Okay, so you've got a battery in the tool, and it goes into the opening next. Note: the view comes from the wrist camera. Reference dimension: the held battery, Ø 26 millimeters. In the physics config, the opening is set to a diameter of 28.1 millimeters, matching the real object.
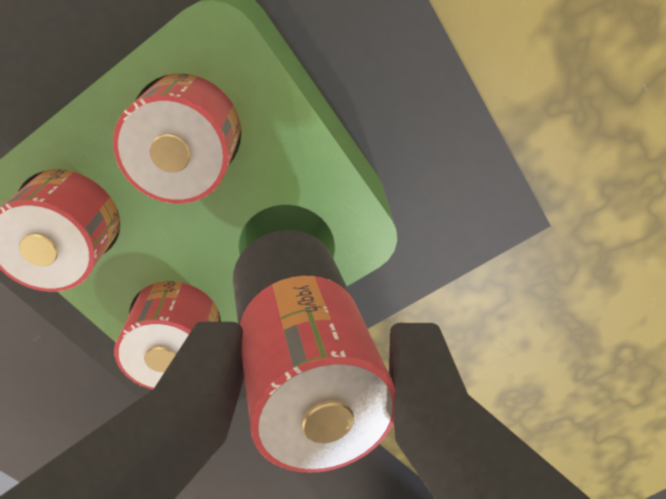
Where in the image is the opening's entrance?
[287, 248]
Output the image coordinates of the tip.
[284, 276]
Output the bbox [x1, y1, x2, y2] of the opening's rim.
[238, 204, 334, 288]
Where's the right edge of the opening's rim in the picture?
[334, 251]
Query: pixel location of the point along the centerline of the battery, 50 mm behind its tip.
[327, 419]
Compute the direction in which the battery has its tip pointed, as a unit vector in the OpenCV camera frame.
[-0.22, -0.45, 0.87]
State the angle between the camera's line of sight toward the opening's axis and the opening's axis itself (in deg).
29°
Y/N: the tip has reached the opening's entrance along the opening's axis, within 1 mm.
No
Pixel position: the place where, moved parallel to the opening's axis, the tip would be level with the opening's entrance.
[287, 235]
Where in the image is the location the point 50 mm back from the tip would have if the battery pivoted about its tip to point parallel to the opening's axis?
[273, 431]
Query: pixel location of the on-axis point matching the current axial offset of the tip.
[284, 290]
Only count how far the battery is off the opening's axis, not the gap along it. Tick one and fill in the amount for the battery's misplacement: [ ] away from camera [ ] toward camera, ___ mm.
Toward camera, 4.4 mm
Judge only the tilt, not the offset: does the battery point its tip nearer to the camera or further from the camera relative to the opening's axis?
Further
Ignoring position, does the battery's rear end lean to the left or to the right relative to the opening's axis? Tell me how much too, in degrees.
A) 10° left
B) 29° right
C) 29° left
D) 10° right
D
